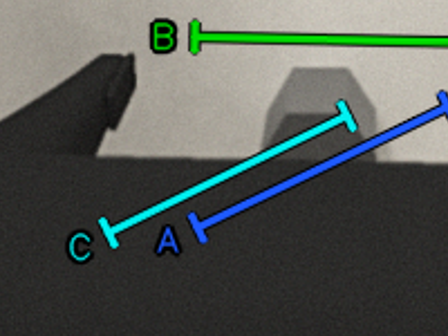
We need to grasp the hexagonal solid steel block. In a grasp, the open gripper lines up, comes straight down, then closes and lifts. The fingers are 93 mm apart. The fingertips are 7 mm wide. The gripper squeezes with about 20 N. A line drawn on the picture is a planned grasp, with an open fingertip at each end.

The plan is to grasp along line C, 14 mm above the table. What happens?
A finger hits the hexagonal solid steel block on the way in.
